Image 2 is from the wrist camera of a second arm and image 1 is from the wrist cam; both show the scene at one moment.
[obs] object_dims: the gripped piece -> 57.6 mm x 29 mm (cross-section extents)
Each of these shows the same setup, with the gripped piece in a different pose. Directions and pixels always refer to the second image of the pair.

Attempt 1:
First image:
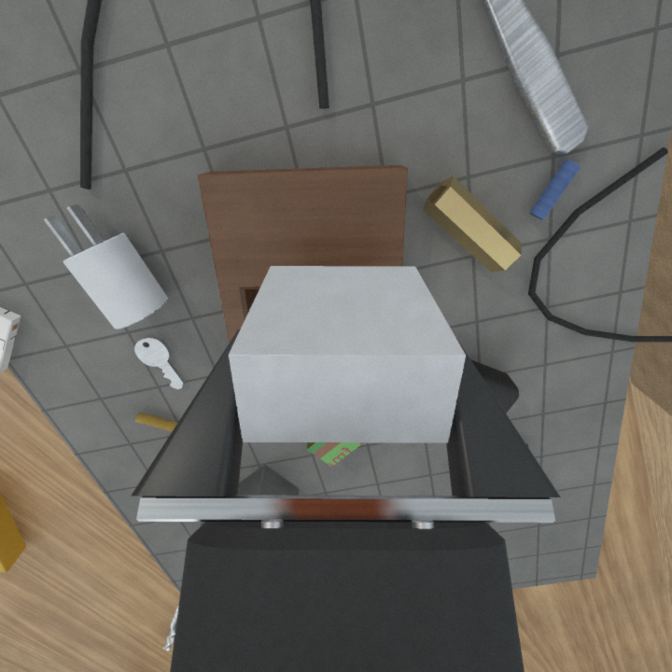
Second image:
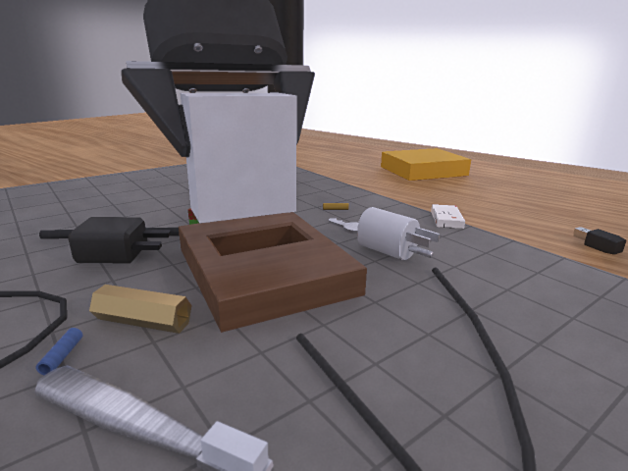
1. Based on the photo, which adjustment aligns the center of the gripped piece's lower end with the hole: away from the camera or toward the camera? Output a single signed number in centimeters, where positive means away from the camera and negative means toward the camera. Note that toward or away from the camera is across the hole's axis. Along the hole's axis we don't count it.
2.68
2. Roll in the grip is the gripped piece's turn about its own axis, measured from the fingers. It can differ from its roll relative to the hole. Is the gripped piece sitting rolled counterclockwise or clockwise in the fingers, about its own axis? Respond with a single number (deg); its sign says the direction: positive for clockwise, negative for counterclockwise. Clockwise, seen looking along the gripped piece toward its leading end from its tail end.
0
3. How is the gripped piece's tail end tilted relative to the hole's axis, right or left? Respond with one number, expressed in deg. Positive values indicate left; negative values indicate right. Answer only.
0
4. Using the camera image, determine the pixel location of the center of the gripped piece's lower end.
[243, 210]

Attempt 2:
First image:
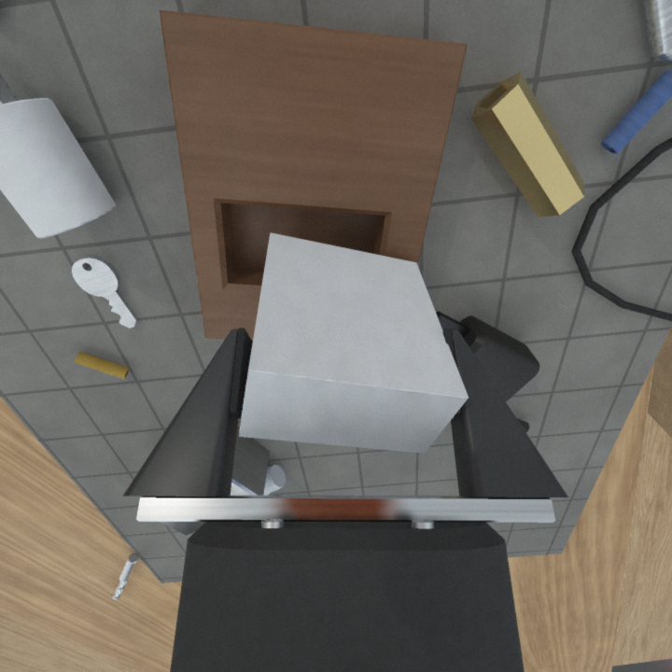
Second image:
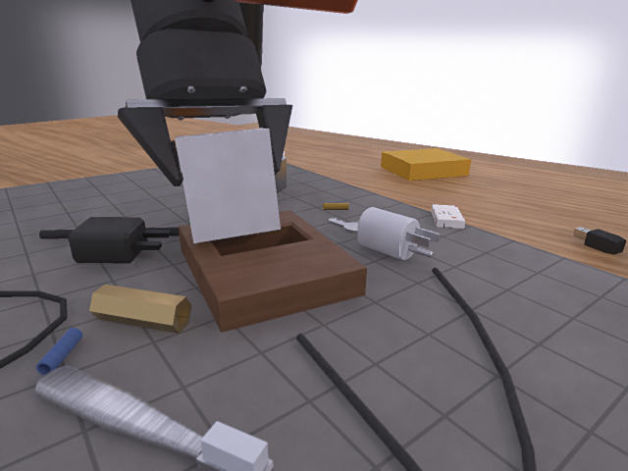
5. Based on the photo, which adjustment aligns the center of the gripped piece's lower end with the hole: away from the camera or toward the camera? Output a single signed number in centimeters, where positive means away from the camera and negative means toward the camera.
-0.38
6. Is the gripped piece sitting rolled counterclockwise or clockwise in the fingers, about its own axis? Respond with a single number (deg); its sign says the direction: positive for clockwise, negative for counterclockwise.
14
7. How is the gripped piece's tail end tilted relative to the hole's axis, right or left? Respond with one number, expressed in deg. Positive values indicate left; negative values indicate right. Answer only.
5
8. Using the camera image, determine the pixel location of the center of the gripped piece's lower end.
[235, 231]

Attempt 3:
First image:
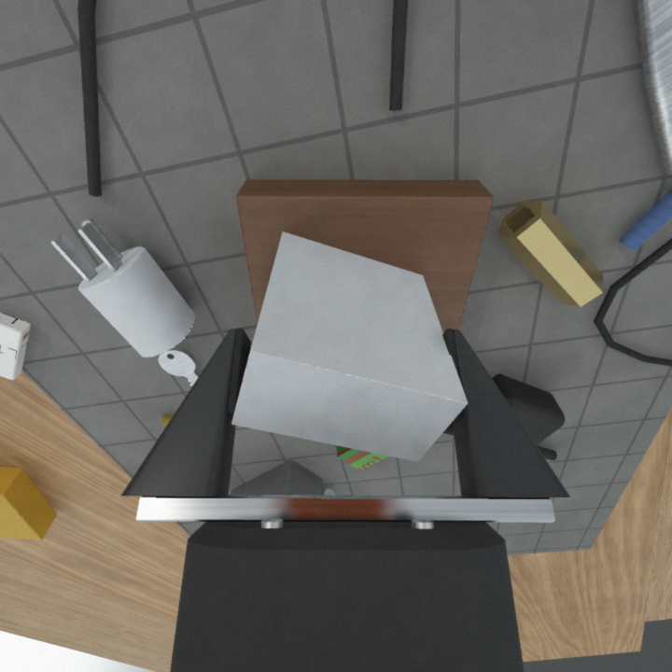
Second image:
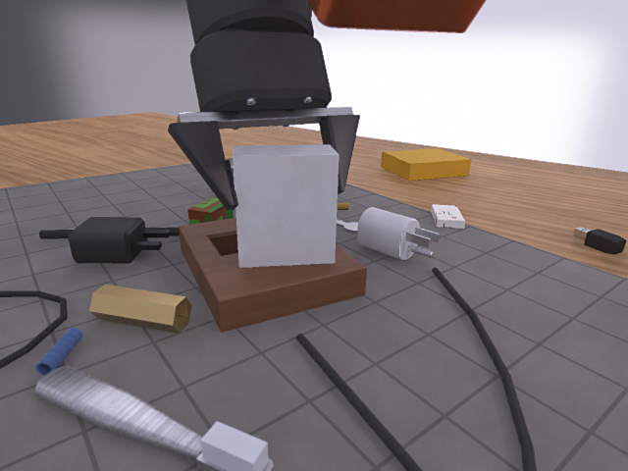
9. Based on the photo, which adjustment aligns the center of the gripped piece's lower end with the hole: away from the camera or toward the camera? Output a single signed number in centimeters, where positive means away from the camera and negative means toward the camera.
3.06
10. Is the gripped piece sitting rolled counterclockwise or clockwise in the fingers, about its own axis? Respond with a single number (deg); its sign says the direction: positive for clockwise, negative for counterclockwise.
19
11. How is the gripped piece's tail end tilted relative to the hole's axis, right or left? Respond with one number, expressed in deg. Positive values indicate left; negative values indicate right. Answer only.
0
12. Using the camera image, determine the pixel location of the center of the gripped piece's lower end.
[285, 255]

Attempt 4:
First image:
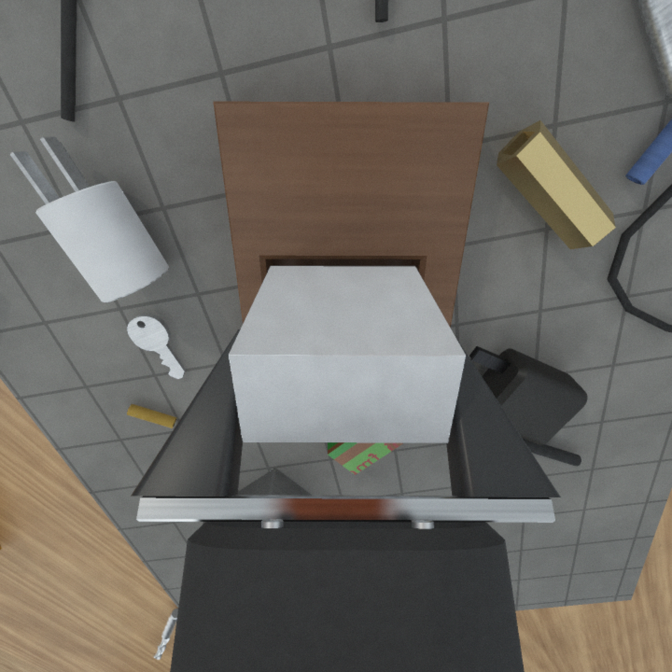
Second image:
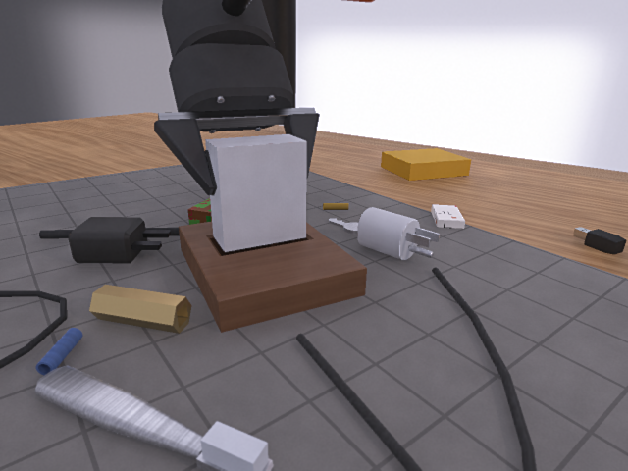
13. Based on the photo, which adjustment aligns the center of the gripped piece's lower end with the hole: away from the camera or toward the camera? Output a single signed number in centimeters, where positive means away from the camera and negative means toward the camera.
0.00
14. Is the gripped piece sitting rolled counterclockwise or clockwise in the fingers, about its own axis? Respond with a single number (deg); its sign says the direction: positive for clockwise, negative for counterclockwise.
0
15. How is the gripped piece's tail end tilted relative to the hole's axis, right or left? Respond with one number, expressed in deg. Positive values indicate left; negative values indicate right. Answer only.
0
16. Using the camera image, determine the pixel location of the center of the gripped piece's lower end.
[259, 237]
